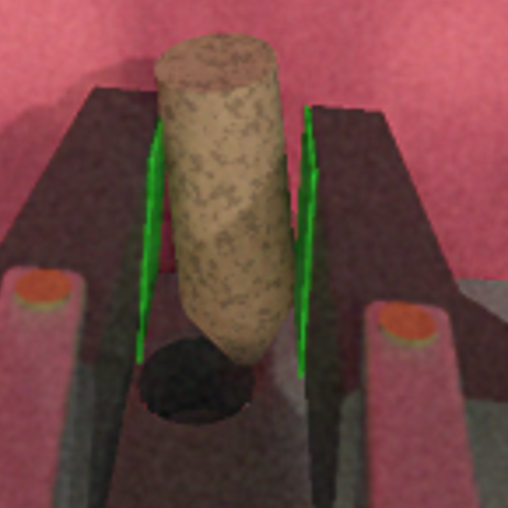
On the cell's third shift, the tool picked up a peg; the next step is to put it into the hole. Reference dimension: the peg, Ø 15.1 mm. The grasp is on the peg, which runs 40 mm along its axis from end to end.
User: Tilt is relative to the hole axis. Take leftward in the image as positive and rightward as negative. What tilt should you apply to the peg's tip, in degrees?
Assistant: 5°
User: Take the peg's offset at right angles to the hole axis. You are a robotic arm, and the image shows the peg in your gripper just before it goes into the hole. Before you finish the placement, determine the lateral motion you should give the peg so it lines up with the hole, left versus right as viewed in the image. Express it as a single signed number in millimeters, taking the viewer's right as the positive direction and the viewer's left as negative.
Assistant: -6.4 mm
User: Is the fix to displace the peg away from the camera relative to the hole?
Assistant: Yes
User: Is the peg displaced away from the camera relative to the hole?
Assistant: No
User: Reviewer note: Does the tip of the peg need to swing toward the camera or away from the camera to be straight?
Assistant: The tip needs to swing 4° toward the camera.
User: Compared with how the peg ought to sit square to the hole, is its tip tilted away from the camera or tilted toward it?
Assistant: Away from the camera
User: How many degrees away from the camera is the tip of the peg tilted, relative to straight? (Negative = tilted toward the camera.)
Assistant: 4°
